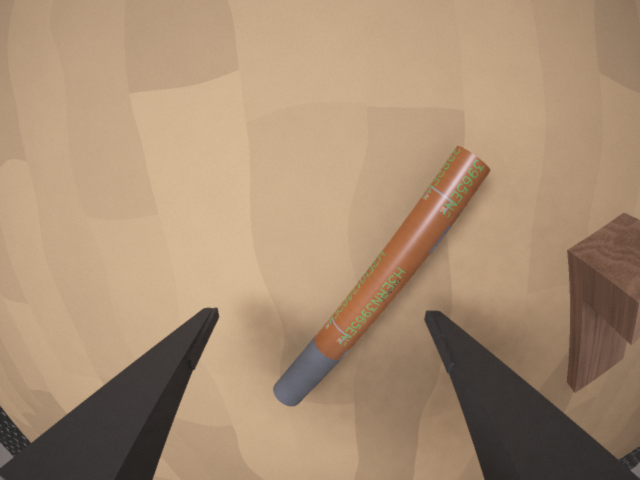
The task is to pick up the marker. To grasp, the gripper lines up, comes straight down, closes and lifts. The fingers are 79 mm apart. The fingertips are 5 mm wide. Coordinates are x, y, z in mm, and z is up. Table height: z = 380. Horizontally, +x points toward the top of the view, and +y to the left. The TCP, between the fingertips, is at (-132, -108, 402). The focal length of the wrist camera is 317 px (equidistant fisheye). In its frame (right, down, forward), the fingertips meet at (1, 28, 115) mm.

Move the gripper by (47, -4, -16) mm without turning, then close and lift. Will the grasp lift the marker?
No

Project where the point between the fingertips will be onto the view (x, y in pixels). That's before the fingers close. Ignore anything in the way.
(334, 181)
